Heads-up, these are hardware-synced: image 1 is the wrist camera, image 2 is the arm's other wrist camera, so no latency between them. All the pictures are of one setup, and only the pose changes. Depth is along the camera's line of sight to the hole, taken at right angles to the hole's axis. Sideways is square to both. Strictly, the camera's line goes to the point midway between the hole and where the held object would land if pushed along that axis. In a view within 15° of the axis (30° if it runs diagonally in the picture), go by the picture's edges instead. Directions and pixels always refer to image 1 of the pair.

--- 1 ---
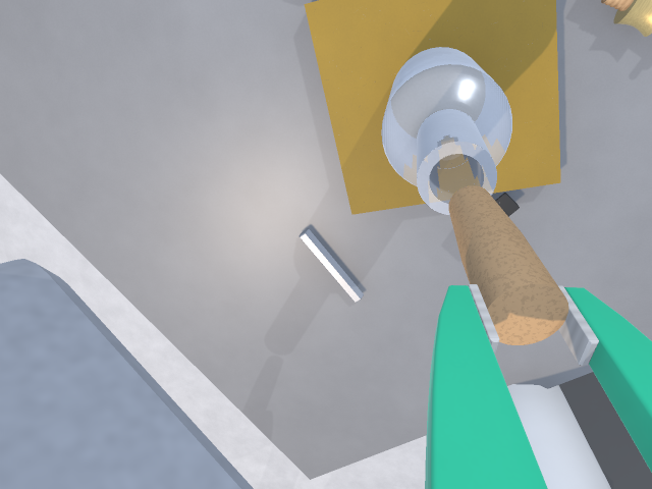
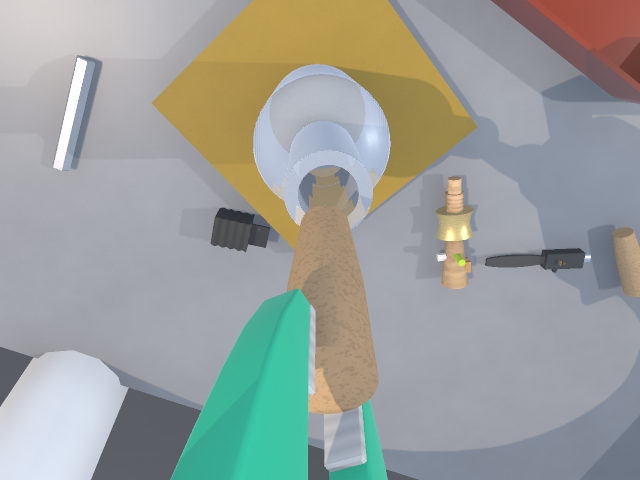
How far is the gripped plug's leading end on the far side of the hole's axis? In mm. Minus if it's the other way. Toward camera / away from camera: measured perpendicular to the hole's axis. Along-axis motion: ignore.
4
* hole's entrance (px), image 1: (456, 179)
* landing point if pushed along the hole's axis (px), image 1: (465, 190)

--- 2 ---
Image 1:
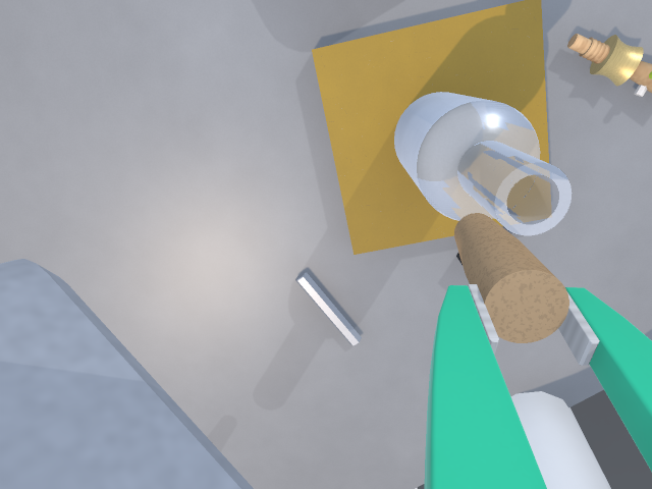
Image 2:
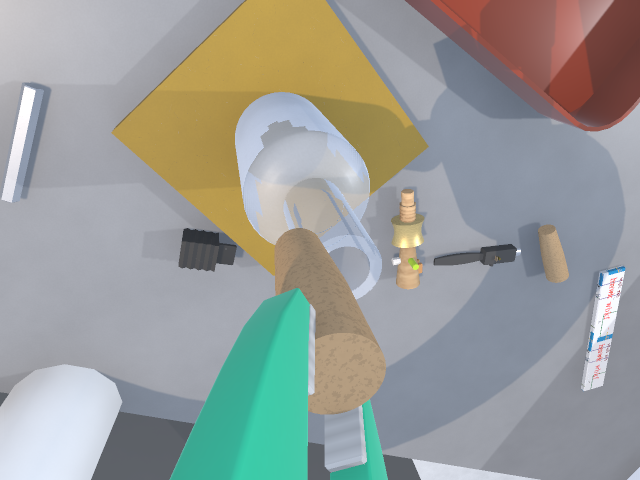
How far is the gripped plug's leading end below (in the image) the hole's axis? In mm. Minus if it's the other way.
6
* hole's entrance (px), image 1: (533, 200)
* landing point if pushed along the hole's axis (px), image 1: (463, 219)

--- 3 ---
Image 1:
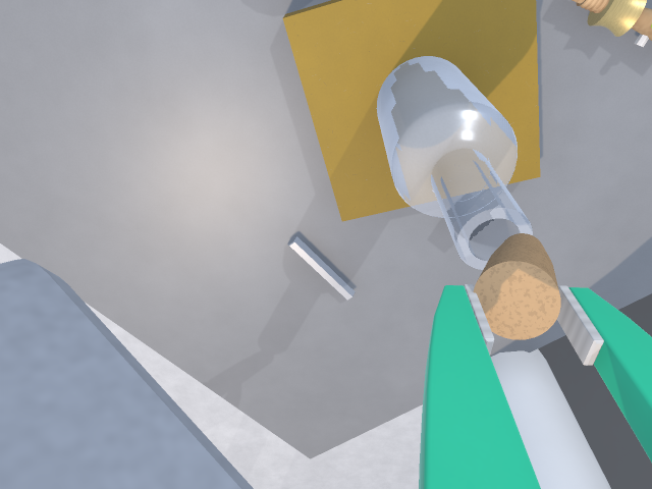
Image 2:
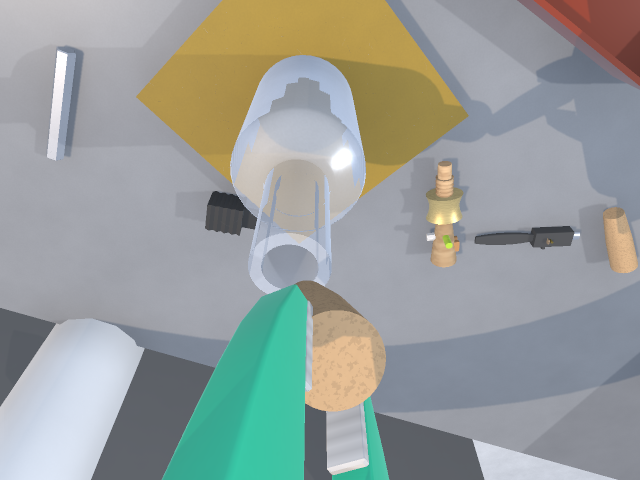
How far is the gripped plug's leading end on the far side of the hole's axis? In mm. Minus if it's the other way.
-1
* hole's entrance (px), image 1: (494, 240)
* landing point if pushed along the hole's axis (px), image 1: (508, 230)
